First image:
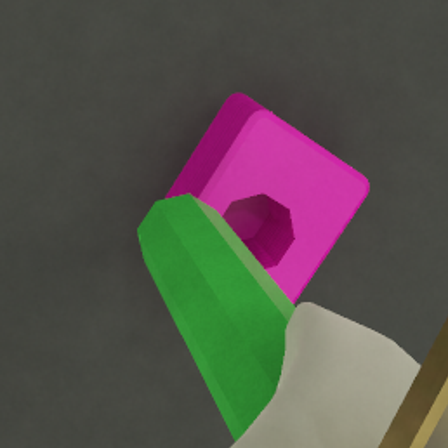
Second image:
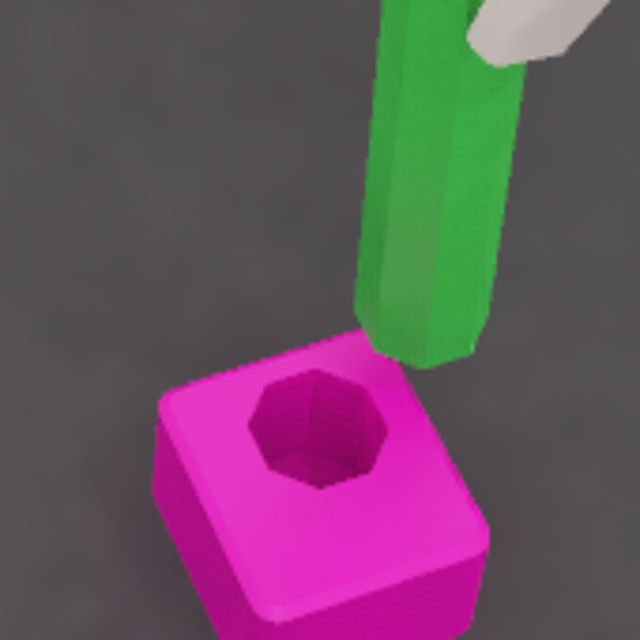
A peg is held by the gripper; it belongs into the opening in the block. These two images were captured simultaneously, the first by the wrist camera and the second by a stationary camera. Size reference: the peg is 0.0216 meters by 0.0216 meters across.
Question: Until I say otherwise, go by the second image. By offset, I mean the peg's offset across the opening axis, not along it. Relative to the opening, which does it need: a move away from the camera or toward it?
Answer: toward
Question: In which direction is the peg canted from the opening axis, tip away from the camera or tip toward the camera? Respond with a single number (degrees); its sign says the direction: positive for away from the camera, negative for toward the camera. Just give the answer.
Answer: 1
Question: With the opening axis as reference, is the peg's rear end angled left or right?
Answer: Left
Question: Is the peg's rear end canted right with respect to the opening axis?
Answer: No
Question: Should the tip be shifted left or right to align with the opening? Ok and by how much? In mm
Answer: Left, 14.4 mm
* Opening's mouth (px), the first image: (255, 234)
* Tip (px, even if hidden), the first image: (179, 234)
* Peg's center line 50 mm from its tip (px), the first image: (229, 311)
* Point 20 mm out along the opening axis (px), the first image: (274, 258)
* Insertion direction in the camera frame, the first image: [-0.34, -0.40, 0.85]
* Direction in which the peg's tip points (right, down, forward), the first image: [-0.37, -0.42, 0.83]
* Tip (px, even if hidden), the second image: (420, 316)
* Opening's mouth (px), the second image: (318, 427)
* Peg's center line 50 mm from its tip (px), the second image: (441, 141)
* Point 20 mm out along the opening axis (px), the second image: (327, 362)
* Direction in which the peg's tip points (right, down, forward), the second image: [0.01, 0.68, 0.73]
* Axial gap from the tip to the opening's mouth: 10.3 mm
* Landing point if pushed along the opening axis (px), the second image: (414, 350)
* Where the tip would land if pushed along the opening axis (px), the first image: (172, 222)
